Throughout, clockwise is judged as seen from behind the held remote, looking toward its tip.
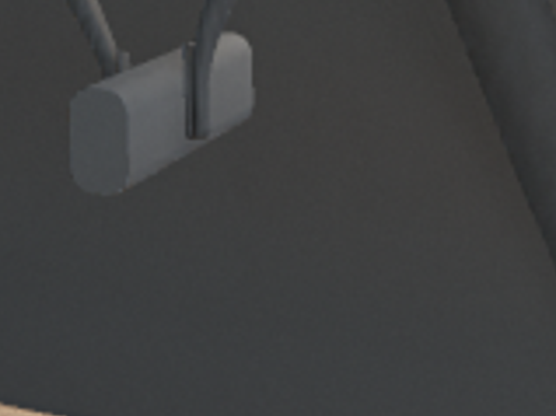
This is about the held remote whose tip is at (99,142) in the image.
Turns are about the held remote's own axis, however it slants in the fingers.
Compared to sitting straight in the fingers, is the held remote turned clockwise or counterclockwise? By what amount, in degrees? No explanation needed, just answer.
9.0° counterclockwise

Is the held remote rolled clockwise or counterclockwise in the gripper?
counterclockwise
